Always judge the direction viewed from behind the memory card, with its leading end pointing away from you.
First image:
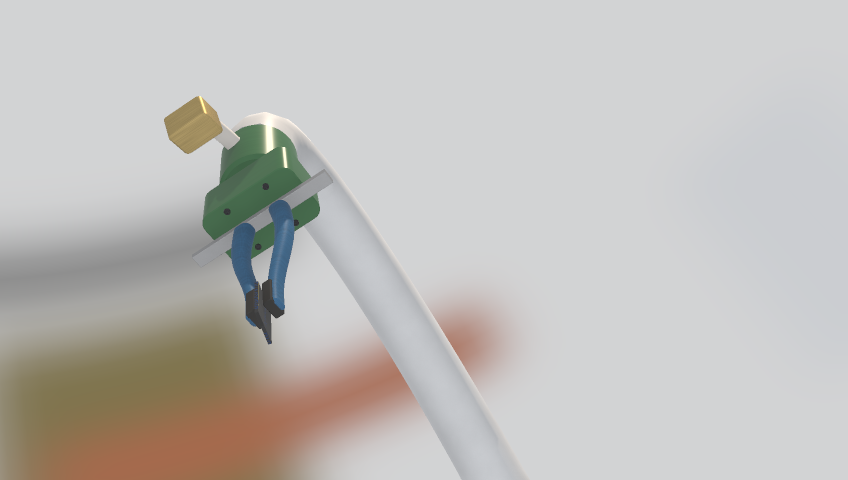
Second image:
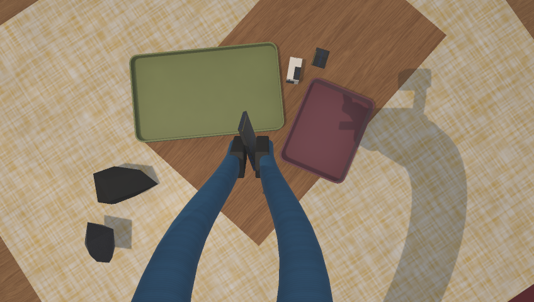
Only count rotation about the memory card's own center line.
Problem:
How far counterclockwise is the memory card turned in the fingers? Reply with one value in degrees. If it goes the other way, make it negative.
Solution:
18

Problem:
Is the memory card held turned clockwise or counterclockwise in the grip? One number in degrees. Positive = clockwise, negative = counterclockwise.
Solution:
-18

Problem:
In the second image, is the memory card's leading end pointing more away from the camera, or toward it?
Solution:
away
